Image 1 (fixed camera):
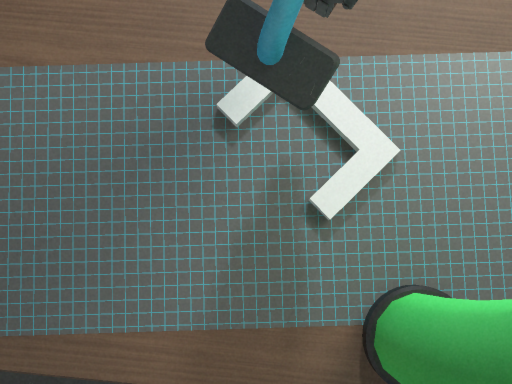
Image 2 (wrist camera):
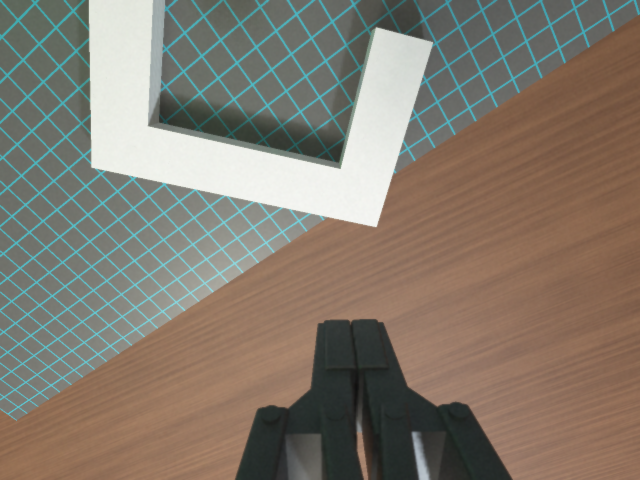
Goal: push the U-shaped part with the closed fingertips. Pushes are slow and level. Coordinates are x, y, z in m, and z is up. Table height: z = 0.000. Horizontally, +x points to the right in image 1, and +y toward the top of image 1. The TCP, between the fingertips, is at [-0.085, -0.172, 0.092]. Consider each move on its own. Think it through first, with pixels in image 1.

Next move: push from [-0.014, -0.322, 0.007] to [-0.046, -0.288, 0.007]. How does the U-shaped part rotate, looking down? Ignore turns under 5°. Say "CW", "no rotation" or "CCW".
Center of mass: [315, 120]
Path: [396, 204] to [359, 166]
Looking along the push, its line passes 0.001 m left of the center of mass.
That leaves almost no lever to turn it.
Answer: no rotation

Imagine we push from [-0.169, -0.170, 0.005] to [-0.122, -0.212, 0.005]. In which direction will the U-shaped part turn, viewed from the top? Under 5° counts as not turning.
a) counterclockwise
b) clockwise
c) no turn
Center of mass: [315, 120]
Path: [219, 38] to [272, 83]
The line of the push goes through the center of mass.
That leaves almost no lever to turn it.
Answer: c

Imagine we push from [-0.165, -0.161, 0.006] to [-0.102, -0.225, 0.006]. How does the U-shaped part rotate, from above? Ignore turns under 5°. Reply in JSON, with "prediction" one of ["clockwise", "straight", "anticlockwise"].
Center of mass: [315, 120]
Path: [224, 28] to [294, 97]
Looking along the push, its line passes 0.001 m left of the center of mass.
That leaves almost no lever to turn it.
Answer: {"prediction": "straight"}
